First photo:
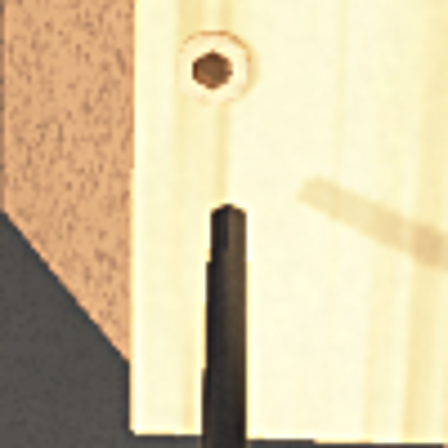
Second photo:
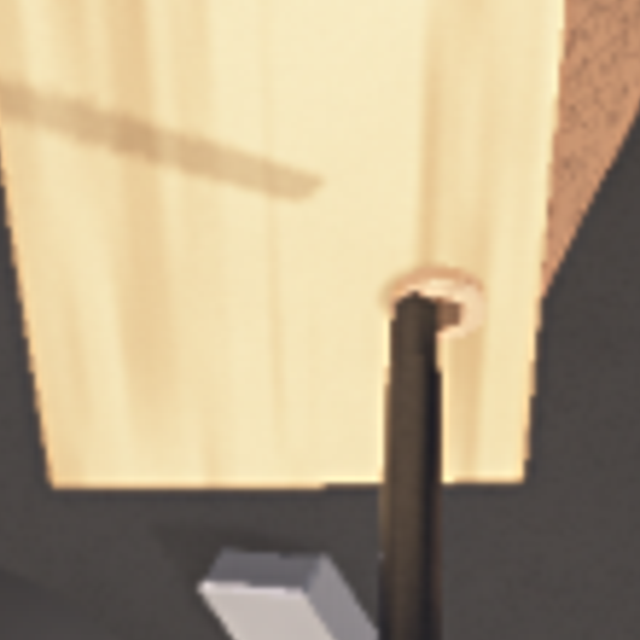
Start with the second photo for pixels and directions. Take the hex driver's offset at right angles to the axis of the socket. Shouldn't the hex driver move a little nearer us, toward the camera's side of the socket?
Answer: No
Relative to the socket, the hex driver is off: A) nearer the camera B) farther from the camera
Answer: A
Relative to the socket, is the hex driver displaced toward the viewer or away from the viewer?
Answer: Toward the viewer
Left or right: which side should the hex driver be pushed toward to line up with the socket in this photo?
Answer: right
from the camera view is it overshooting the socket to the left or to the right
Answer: to the left
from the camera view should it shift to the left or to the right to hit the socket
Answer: to the right
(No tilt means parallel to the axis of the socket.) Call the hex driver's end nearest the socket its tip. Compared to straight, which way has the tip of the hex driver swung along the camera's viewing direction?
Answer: Away from the camera
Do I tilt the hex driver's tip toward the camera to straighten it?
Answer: Yes.
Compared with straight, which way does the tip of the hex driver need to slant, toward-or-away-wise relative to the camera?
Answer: Toward the camera
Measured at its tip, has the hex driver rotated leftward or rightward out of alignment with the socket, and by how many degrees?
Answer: Rightward, 2°
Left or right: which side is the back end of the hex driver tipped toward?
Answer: Left
